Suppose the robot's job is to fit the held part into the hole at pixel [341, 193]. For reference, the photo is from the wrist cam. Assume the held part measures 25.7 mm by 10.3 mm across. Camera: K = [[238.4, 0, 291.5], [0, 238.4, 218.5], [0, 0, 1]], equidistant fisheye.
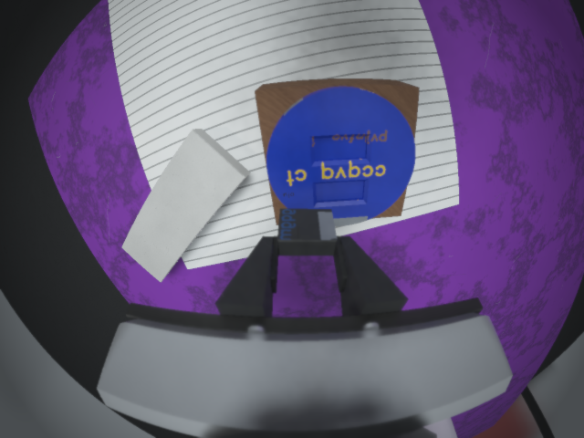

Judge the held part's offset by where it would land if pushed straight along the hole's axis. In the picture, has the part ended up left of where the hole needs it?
Yes
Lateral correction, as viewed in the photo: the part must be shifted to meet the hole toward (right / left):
Right
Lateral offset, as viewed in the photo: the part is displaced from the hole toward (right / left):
Left
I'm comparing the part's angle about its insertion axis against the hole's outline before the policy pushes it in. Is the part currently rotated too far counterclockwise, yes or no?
No.
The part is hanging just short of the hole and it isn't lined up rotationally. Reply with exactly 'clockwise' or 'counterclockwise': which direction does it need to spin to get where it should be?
counterclockwise
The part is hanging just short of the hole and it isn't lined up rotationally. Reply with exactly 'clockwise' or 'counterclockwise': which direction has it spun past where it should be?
clockwise
